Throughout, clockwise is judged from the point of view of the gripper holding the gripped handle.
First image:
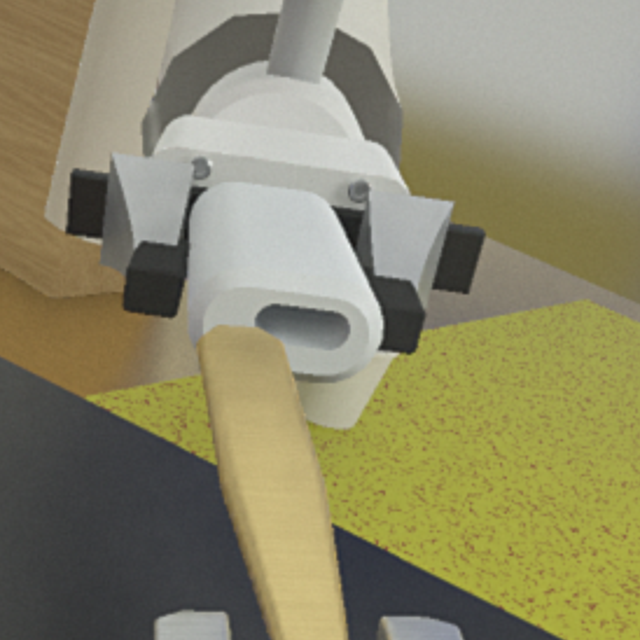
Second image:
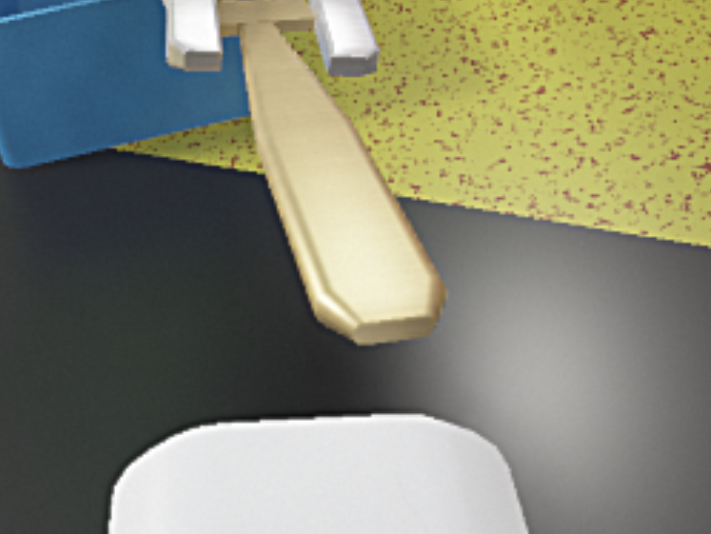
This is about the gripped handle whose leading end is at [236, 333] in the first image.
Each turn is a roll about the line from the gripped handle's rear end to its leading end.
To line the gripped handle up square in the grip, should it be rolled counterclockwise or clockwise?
counterclockwise

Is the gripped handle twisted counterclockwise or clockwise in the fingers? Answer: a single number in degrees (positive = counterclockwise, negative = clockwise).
-5
